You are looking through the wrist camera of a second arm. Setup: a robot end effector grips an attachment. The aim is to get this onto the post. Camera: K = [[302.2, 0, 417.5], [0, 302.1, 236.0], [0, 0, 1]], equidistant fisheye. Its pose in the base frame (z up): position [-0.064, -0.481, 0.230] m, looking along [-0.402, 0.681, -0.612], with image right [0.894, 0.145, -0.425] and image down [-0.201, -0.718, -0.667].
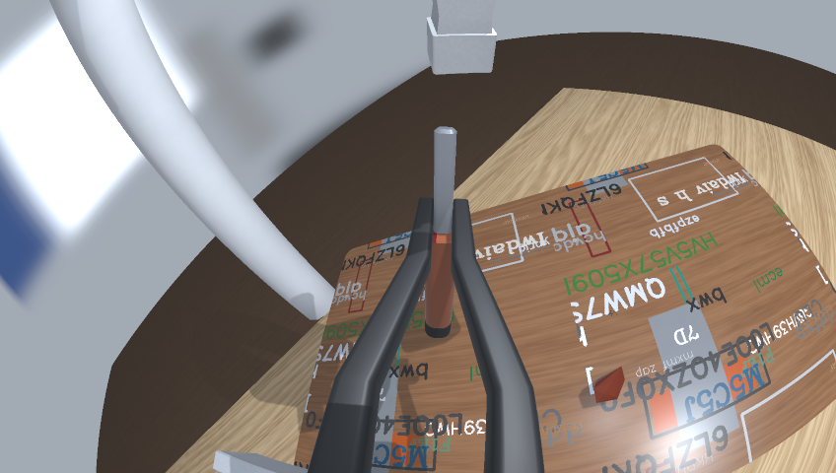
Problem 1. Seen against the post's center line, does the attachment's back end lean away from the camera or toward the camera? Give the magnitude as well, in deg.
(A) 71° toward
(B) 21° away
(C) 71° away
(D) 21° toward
D

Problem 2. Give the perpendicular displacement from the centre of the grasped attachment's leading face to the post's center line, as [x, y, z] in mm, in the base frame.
[-3.3, 6.5, 1.0]

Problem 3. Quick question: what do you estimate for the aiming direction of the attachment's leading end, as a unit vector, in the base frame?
[-0.41, 0.30, -0.86]

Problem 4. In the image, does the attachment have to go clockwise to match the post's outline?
Yes.

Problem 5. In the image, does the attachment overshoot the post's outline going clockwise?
No.

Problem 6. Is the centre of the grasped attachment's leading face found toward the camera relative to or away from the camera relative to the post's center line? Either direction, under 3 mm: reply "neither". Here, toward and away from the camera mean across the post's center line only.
Toward

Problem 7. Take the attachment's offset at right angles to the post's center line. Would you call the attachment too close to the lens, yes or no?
Yes

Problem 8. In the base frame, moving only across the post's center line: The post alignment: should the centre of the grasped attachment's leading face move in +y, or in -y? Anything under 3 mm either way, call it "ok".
+y

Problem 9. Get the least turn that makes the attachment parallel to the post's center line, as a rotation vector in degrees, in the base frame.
[-19, -2, 9]

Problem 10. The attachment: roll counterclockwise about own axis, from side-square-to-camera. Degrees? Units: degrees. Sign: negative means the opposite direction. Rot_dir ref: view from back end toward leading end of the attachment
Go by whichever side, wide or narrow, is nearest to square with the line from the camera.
+13

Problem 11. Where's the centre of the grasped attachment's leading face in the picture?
(458, 61)

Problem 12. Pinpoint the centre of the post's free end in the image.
(445, 128)

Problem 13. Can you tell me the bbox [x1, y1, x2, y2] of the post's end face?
[437, 126, 453, 129]

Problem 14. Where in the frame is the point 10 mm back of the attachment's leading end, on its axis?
(460, 27)

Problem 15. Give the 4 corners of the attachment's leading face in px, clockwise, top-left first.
(427, 52), (480, 50), (492, 73), (433, 75)

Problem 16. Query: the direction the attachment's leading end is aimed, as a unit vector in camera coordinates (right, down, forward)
[0.04, 0.44, 0.90]

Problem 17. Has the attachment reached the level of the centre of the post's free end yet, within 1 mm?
No

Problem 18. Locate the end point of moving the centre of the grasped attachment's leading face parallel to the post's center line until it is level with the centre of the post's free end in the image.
(456, 137)

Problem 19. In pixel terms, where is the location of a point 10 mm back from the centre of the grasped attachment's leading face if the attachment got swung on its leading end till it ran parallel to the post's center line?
(459, 23)
